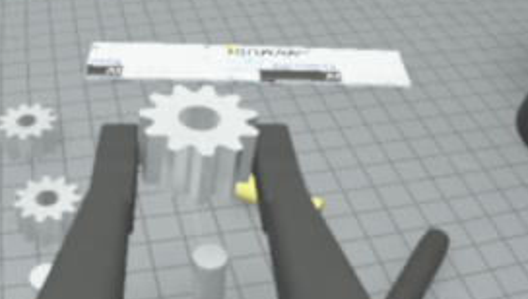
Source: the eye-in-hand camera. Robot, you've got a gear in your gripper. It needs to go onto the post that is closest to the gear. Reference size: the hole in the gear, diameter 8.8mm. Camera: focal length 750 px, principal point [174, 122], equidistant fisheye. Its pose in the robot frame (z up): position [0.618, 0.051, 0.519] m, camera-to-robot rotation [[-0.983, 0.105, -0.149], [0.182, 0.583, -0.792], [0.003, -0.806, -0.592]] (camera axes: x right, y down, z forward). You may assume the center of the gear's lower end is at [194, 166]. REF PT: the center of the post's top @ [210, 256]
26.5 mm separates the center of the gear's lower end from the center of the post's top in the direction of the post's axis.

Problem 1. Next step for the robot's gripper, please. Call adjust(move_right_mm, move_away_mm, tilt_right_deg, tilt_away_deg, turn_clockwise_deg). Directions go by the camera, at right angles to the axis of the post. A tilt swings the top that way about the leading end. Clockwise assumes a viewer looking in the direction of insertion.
adjust(4.4, -0.6, -4, -1, 0)
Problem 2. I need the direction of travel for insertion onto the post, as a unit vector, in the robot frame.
[0.00, 0.00, -1.00]
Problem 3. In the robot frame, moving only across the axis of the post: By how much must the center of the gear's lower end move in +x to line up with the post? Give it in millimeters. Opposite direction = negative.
-4
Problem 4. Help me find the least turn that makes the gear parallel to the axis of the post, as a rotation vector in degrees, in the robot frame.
[0, 4, 0]
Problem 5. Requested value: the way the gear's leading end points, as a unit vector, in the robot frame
[0.07, -0.01, -1.00]
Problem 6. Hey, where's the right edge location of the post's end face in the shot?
[227, 256]
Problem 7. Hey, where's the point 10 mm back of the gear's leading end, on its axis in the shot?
[198, 128]
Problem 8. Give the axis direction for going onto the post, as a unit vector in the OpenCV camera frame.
[0.00, 0.81, 0.59]
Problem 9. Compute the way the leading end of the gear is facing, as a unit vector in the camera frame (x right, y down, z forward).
[-0.07, 0.81, 0.58]
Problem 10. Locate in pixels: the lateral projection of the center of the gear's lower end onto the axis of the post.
[214, 168]
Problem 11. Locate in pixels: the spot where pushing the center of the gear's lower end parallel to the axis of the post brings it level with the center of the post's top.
[191, 253]
